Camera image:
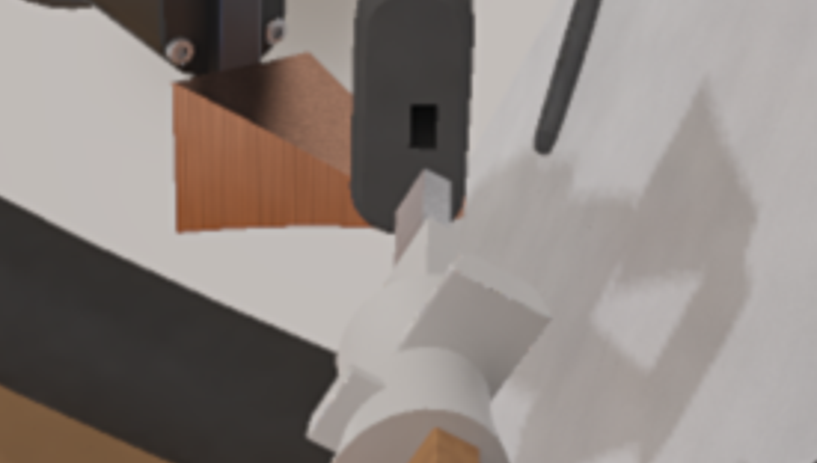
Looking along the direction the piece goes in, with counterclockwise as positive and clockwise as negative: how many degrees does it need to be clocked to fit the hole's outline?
27.9°
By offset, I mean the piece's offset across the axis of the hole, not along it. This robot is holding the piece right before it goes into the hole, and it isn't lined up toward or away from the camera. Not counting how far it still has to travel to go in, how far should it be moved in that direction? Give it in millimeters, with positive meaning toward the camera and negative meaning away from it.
-3 mm
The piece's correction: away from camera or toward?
Away from the camera.
